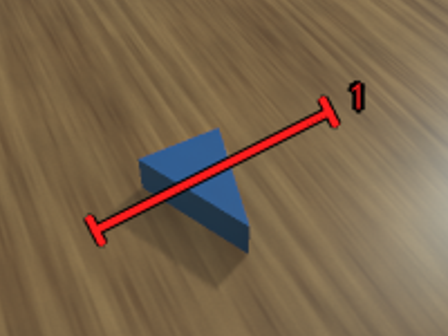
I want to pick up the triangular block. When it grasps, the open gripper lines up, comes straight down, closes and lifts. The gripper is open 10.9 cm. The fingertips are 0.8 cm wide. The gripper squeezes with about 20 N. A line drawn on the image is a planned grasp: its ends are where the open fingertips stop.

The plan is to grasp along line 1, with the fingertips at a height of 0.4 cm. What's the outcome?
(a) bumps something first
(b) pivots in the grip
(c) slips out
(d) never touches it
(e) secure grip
e
